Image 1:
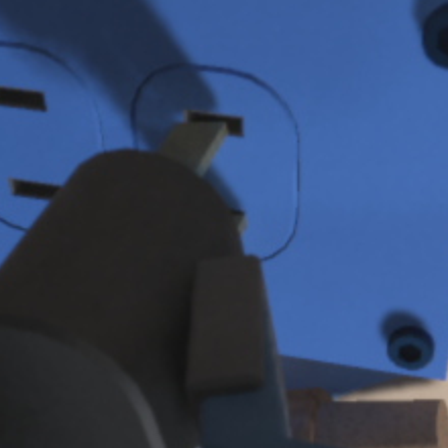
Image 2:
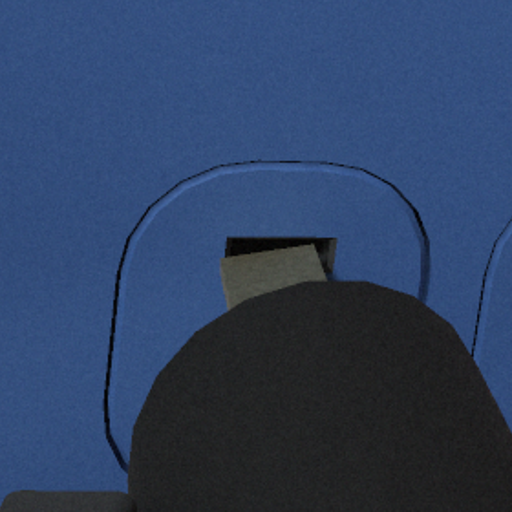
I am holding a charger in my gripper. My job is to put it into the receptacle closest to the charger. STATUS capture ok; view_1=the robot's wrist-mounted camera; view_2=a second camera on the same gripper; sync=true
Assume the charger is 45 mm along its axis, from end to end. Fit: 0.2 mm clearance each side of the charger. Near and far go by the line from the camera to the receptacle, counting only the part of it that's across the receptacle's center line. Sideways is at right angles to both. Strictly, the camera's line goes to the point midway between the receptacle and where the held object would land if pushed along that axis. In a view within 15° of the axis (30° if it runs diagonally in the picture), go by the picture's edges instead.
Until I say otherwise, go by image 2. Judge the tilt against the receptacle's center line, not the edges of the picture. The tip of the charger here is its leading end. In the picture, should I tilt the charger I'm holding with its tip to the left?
No
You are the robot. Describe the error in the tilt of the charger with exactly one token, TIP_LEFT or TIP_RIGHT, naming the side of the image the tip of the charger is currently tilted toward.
TIP_LEFT
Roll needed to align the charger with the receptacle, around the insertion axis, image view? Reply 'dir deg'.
cw 9
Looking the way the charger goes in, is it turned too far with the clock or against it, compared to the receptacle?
Against it
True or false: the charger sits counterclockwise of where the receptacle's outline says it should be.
True.
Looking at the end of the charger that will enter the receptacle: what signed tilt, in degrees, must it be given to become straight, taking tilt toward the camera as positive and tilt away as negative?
3°
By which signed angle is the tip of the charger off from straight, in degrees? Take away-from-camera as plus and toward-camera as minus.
+3°
